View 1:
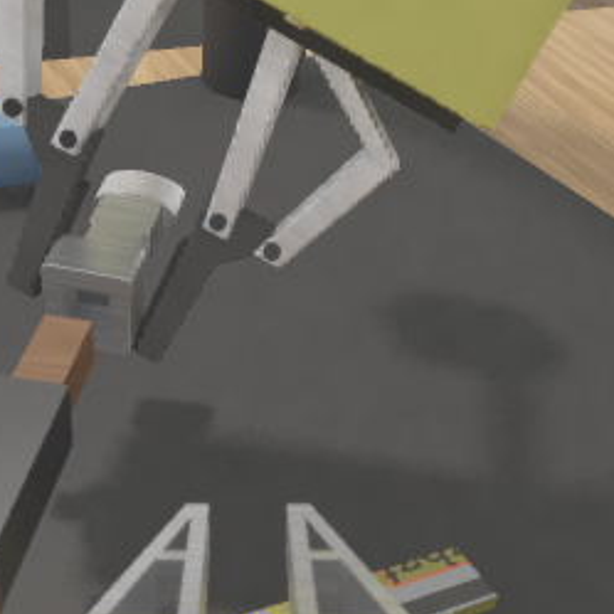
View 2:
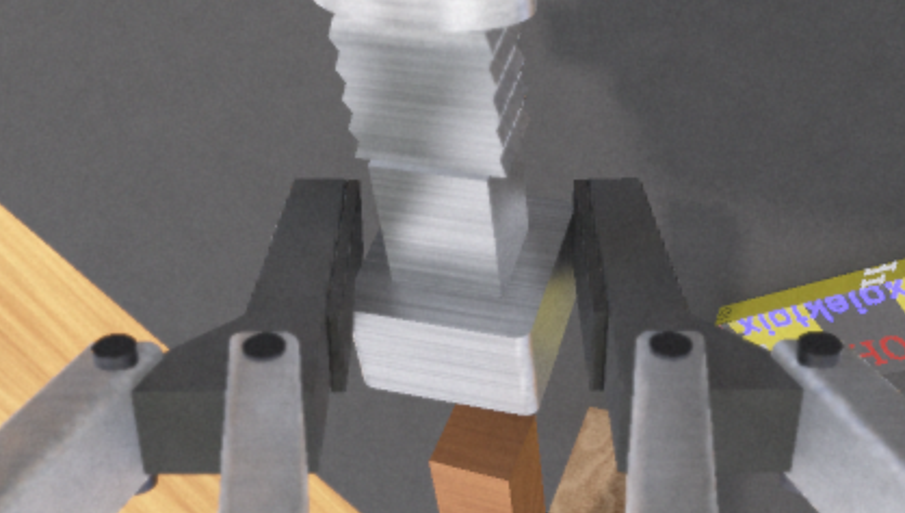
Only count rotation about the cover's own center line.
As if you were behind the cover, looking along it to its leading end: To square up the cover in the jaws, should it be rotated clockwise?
no

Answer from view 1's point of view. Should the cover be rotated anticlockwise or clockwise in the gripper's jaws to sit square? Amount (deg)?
clockwise, 17.2°

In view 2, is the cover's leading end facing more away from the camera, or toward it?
away

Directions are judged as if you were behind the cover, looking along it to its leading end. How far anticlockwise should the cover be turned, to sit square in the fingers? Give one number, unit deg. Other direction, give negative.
17.2

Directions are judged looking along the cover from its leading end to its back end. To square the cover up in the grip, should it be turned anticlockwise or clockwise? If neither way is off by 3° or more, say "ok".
clockwise
